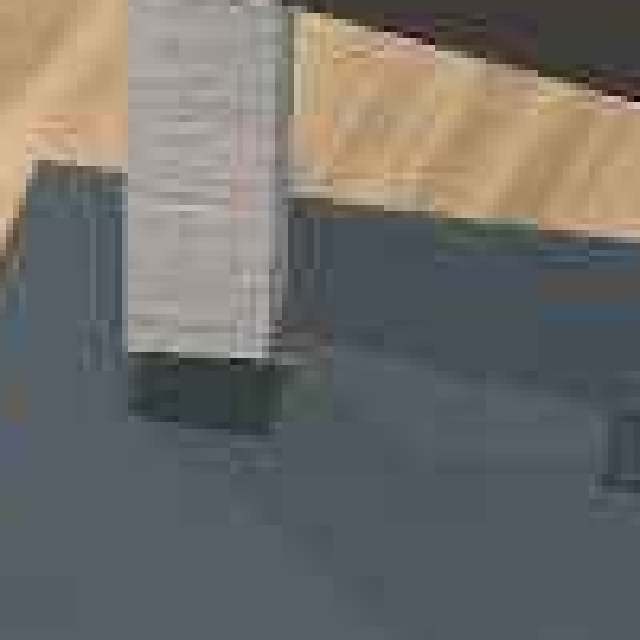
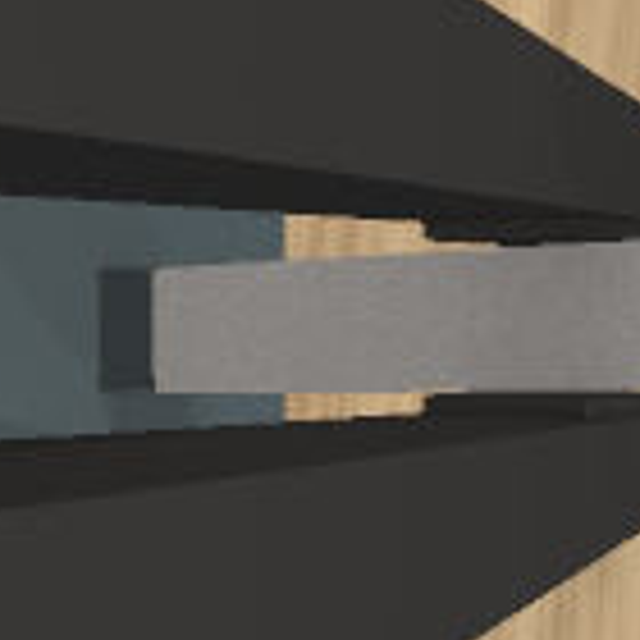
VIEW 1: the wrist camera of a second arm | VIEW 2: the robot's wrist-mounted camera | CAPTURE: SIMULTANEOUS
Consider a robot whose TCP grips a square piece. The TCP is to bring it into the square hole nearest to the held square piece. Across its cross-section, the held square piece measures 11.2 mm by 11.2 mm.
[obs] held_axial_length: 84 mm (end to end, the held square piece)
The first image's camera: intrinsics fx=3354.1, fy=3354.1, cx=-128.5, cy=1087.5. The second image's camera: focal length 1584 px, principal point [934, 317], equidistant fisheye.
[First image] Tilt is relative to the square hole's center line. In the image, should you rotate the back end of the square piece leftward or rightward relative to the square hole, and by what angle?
Rightward, 4°
